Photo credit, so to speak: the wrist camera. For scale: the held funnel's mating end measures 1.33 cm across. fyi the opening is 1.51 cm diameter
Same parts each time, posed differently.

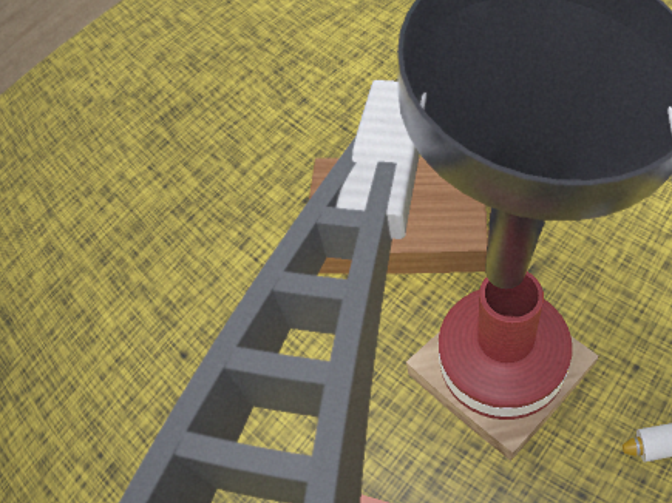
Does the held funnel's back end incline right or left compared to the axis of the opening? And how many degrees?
3° right

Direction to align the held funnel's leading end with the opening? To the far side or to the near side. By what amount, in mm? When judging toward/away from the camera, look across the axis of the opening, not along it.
1.4 mm to the far side

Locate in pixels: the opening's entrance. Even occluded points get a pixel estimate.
(511, 293)

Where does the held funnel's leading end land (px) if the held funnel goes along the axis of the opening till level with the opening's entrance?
(502, 296)

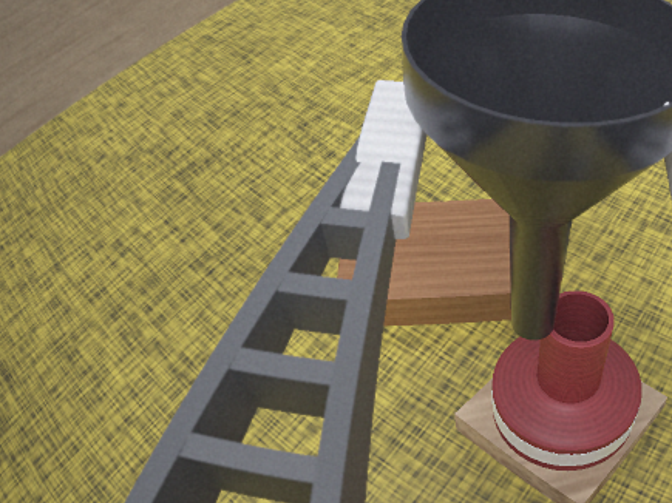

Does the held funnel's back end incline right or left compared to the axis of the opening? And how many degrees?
0°

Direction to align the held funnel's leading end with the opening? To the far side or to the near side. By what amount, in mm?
3.6 mm to the far side

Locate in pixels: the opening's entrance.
(578, 317)

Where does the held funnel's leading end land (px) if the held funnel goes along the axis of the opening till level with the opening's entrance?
(532, 323)

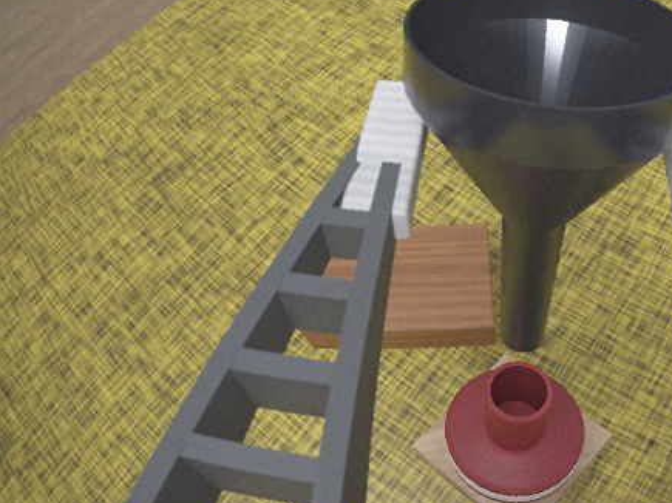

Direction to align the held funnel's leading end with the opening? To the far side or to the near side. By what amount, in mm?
6.0 mm to the near side

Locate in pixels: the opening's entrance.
(518, 390)

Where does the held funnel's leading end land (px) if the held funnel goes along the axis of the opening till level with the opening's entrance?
(518, 370)

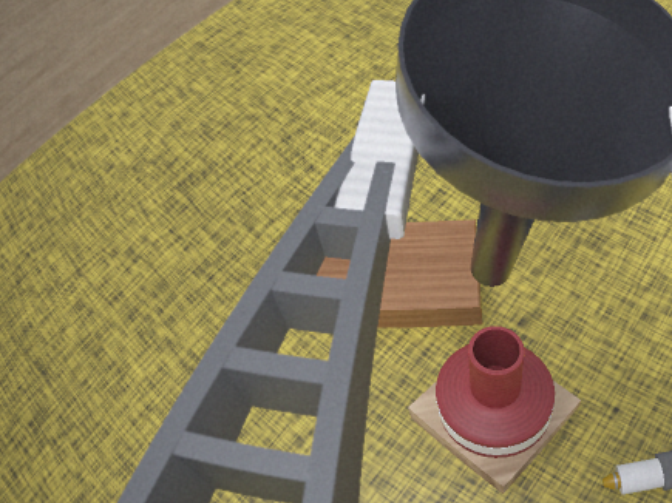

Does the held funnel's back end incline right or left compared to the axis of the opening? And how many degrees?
7° right

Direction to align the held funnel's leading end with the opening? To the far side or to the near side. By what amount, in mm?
0.9 mm to the far side

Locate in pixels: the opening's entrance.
(496, 349)

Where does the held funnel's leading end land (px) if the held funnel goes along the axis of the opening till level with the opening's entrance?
(489, 351)

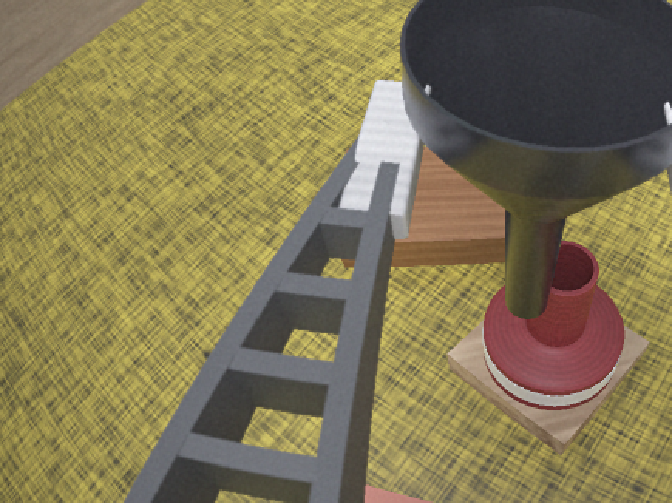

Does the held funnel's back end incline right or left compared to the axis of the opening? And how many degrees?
0°

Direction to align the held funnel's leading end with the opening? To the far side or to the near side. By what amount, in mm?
12.6 mm to the far side

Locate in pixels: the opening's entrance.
(565, 266)

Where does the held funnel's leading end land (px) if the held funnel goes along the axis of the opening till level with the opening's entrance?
(526, 301)

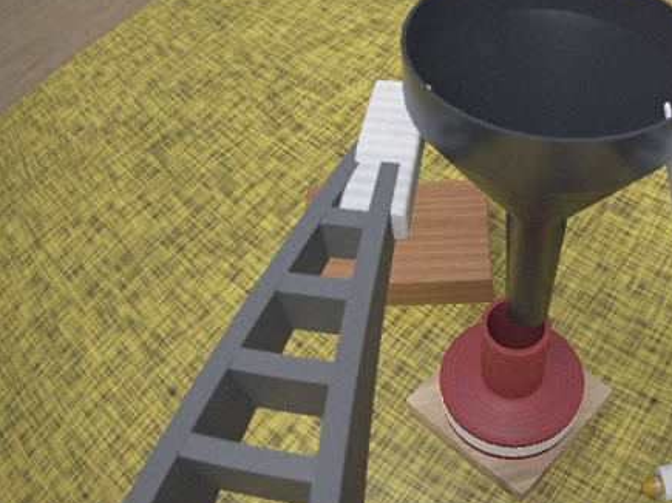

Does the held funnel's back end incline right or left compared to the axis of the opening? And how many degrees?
0°

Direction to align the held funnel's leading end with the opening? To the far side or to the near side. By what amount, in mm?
1.4 mm to the near side

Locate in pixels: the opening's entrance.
(516, 324)

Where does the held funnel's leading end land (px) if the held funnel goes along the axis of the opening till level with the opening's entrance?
(526, 320)

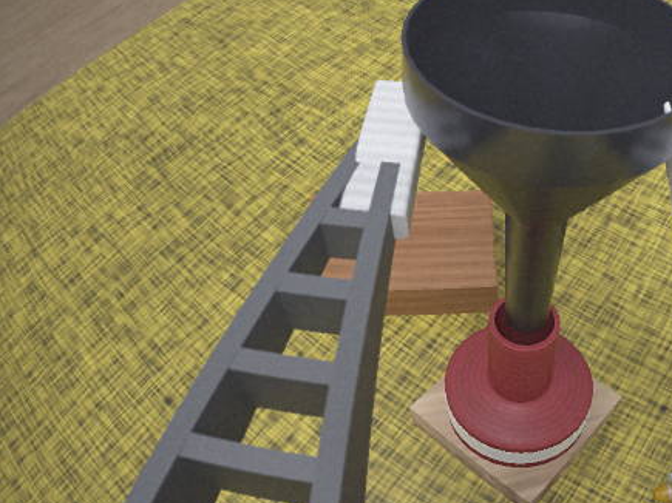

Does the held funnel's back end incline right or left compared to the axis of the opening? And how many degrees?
0°

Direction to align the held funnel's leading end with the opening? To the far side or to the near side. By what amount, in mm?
0.0 mm

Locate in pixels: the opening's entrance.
(524, 320)

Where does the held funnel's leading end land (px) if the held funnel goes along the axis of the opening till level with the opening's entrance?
(526, 320)

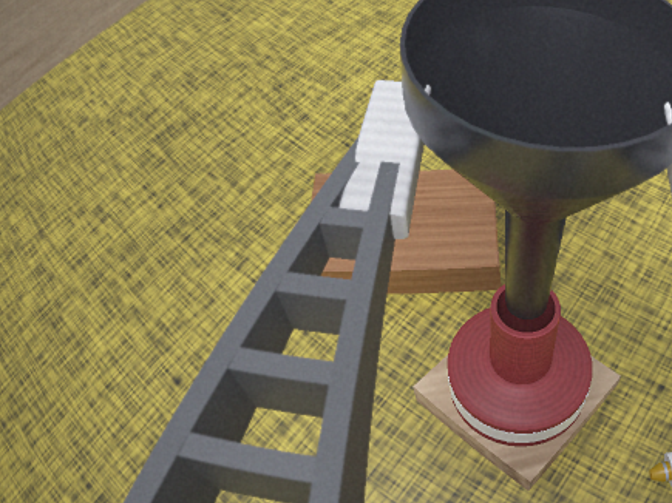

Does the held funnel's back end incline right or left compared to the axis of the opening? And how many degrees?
0°

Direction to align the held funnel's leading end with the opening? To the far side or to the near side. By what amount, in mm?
0.0 mm

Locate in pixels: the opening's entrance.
(525, 307)

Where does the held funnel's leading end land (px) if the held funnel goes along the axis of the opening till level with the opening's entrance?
(525, 307)
